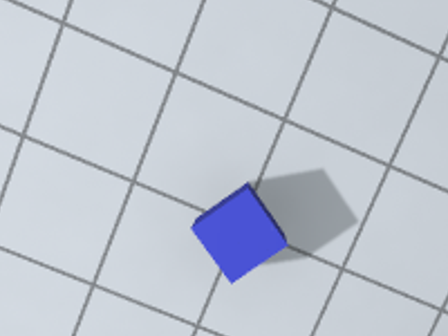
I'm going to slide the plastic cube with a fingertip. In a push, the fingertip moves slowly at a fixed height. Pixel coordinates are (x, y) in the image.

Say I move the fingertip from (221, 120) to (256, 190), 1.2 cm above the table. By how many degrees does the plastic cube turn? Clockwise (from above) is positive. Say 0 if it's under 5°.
17
